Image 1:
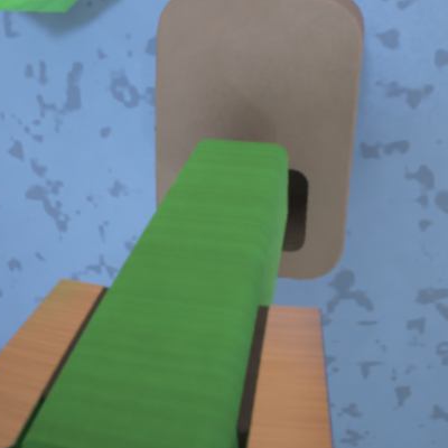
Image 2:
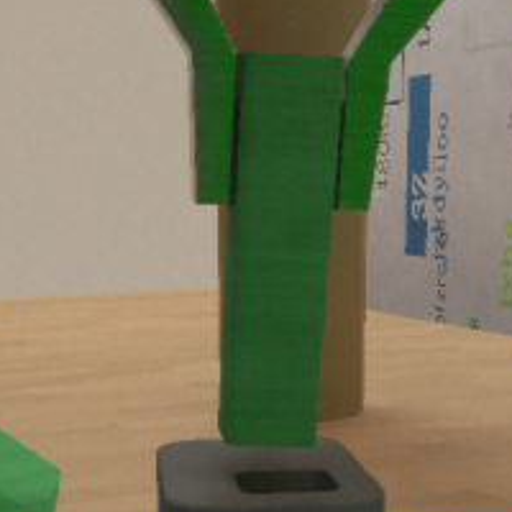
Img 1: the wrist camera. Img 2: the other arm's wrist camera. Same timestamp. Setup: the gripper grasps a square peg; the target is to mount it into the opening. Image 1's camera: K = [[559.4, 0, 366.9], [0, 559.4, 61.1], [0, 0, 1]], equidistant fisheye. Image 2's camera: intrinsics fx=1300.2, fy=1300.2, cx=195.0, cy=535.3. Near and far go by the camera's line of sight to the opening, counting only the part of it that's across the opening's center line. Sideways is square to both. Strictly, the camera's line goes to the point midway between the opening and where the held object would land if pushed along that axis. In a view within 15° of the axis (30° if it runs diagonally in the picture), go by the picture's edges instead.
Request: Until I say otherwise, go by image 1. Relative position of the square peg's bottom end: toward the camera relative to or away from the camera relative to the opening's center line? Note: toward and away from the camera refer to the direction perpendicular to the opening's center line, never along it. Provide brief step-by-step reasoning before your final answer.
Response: Image 1: tip at (241, 184), opening at (261, 208)
Image 2: tip at (265, 435), opening at (285, 481)
Let g be the gap along the axis, d the offset away from image 1's camera, and s the offset to the right in image 1
s ≈ -6.2 mm
In image 1 it looks -2.9 mm out along the axis: 0.45 g + 0.89 d + 0.05 s = -2.9
In image 2 it looks 9.8 mm out along the axis: 0.97 g - 0.22 d - 0.06 s = 9.8
Solving: g = 8.1 mm, d = -7.0 mm
Answer: Toward

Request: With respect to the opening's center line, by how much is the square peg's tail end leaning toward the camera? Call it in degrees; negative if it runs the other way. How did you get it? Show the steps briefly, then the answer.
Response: If it were straight, the square peg would be seen about 26° from end-on
It's seen about 27° from end-on
Its tail end leans 27 - 26 = 1° away from the camera, so its tip points toward the camera
Answer: -1

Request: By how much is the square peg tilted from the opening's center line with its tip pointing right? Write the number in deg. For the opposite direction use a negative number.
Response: -4

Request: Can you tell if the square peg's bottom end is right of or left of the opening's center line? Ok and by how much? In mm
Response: Left, 6.2 mm

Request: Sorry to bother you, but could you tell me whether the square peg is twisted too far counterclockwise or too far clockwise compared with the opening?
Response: Counterclockwise

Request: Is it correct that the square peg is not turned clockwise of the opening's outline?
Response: Yes
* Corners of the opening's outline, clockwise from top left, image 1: (217, 160), (309, 171), (304, 253), (216, 242)
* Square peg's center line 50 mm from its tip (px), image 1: (185, 343)
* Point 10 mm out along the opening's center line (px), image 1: (252, 227)
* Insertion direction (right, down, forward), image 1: [0.00, -0.16, 0.99]
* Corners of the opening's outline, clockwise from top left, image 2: (231, 472), (326, 468), (343, 490), (241, 494)
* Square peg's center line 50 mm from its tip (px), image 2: (280, 197)
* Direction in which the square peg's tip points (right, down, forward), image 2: [-0.04, 0.95, 0.32]
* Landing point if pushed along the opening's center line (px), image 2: (265, 472)
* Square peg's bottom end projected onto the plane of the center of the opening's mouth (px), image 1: (249, 171)

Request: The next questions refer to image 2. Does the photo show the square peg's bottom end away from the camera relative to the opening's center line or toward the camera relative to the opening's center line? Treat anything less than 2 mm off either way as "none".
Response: Away

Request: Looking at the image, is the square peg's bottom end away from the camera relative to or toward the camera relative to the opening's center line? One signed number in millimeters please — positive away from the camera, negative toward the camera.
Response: 8.4

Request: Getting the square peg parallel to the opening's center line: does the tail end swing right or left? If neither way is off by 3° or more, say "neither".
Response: Left

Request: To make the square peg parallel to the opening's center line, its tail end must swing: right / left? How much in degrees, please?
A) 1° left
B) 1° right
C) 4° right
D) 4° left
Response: D
